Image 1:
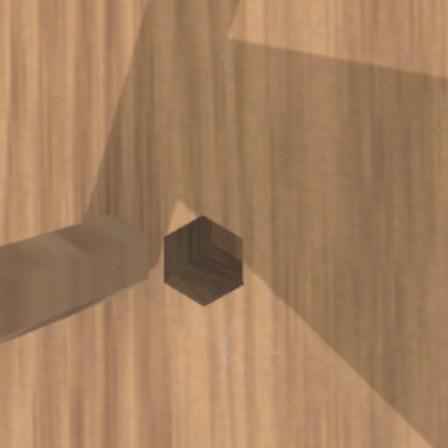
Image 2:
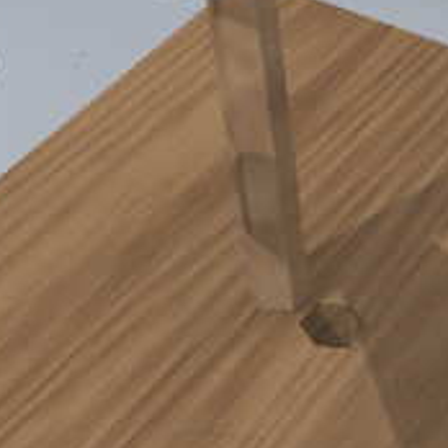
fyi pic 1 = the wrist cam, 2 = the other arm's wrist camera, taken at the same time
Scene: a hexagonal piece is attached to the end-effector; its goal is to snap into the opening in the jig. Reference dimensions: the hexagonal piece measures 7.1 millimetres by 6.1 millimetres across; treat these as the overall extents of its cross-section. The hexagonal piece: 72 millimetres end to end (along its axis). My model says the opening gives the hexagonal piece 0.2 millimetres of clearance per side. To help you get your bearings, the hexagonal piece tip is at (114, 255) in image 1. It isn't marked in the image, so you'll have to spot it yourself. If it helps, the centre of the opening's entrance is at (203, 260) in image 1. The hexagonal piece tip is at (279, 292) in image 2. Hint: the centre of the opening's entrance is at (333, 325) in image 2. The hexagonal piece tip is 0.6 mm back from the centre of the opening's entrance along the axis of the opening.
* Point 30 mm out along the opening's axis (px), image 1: (124, 328)
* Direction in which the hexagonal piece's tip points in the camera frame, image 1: [0.39, -0.01, 0.92]
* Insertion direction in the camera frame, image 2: [0.07, 0.78, 0.62]
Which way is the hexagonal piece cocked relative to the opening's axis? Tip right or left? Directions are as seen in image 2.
Right
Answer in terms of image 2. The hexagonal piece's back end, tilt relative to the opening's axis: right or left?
Left
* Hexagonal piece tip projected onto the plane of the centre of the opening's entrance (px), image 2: (279, 296)
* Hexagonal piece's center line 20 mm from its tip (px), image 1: (15, 289)
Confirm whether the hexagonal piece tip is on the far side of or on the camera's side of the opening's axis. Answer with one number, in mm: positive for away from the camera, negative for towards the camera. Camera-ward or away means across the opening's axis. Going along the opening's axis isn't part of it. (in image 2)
4
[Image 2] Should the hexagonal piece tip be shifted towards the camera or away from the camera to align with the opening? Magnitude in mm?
Towards, 4 mm
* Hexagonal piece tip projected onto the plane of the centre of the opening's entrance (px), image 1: (115, 254)
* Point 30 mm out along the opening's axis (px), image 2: (344, 122)
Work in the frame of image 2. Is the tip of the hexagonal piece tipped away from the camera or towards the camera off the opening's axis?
Towards
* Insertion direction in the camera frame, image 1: [0.26, -0.02, 0.97]
